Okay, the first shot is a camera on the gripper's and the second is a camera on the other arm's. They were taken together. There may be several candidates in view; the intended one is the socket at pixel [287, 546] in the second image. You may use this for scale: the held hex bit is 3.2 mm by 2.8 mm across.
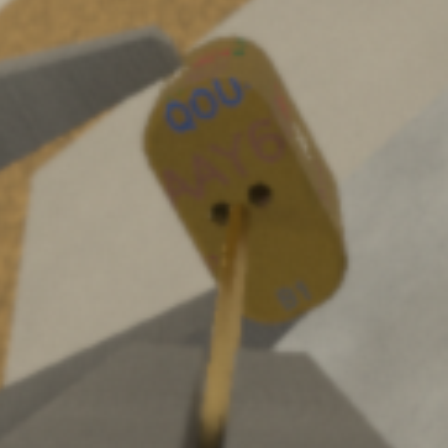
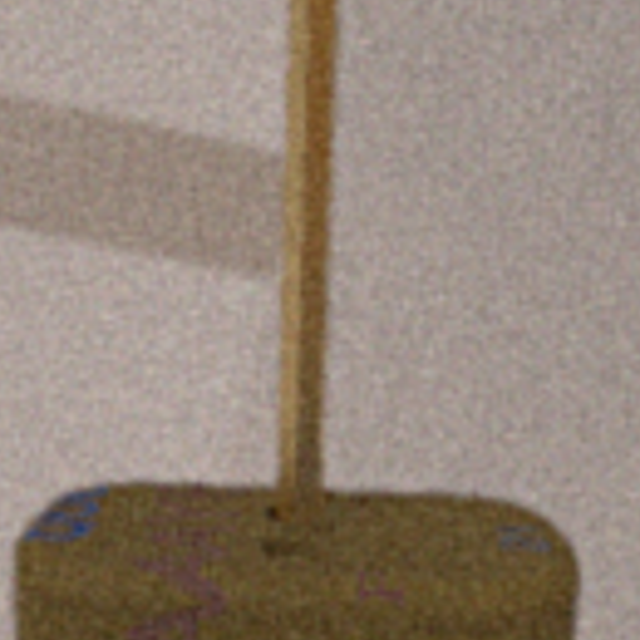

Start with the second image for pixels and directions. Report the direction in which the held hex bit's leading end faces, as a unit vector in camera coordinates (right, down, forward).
[-0.03, 0.94, 0.35]
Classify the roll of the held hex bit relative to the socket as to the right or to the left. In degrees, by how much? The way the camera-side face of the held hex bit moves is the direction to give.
Hard to tell from this view: probably between 16° left and 23° right. A closer look or another angle would help.
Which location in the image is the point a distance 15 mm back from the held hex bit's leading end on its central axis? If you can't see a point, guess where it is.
[306, 292]
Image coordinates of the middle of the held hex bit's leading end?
[299, 517]
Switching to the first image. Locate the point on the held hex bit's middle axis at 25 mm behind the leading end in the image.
[232, 278]
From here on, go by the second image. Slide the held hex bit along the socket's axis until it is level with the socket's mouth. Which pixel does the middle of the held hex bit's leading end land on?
[298, 533]
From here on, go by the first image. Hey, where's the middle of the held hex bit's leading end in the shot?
[239, 212]
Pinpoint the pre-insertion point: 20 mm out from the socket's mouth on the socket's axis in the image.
[214, 264]
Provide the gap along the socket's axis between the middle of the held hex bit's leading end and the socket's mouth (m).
0.0011
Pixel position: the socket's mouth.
[222, 214]
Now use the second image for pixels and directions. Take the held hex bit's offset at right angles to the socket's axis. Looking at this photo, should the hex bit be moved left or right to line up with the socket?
It should be moved left.
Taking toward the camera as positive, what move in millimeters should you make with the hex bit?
2.5 mm
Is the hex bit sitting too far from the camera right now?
Yes
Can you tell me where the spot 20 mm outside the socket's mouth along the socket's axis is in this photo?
[295, 237]
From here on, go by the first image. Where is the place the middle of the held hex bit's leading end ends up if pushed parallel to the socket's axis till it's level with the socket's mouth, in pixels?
[239, 210]
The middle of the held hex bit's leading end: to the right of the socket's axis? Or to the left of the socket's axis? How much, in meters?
0.0024 m right
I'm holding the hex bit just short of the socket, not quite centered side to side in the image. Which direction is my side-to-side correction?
Leftward.
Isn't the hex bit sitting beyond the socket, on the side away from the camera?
No
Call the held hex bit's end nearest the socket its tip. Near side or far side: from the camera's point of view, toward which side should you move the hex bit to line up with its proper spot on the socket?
Far side
